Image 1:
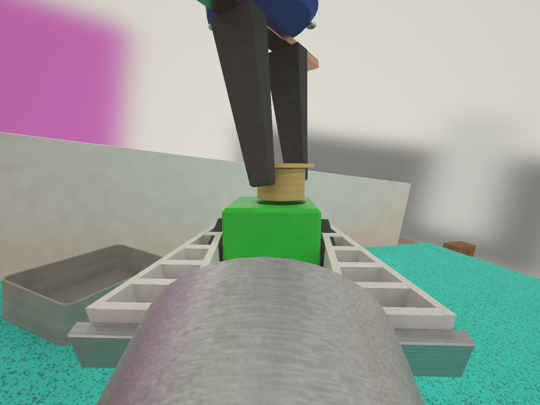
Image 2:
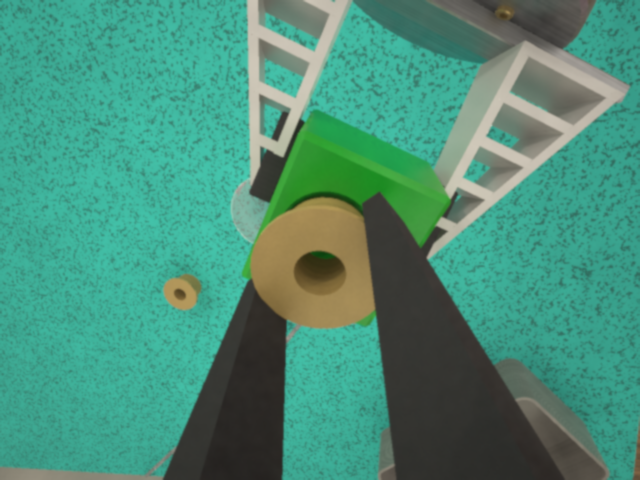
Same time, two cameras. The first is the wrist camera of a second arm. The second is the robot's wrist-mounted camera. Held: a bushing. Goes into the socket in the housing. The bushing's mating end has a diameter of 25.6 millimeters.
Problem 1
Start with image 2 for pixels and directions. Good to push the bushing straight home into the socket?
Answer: Yes. It's lined up and straight, so slide it straight in.
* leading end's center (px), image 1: (280, 198)
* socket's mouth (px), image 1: (280, 201)
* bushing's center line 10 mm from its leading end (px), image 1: (280, 179)
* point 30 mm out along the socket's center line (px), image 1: (281, 145)
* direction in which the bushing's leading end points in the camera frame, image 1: [-0.01, 0.99, 0.13]
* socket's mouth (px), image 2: (325, 236)
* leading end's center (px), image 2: (325, 239)
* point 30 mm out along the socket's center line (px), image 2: (316, 297)
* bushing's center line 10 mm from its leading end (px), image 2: (322, 256)
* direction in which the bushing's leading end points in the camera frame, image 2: [0.08, -0.46, 0.88]
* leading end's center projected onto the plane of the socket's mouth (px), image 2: (325, 236)
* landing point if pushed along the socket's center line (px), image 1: (280, 201)
